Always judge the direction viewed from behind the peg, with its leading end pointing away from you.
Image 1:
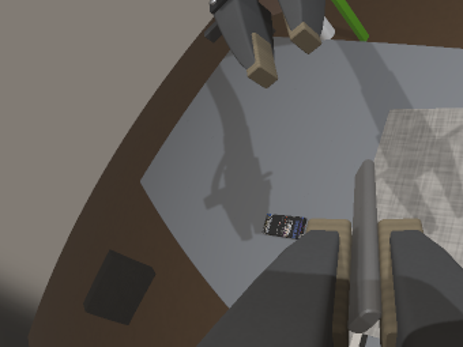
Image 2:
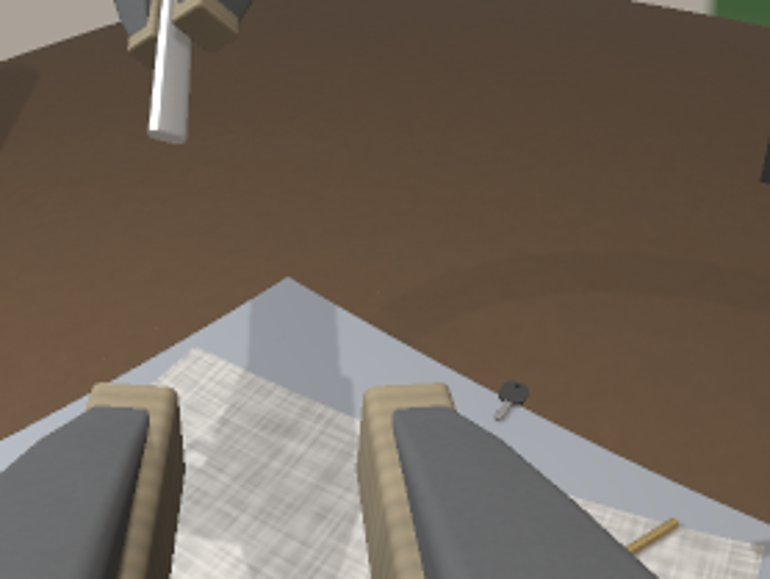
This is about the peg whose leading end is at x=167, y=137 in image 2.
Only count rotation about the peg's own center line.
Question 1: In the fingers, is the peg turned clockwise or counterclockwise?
Clockwise
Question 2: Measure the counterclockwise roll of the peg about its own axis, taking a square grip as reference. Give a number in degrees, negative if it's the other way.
-26
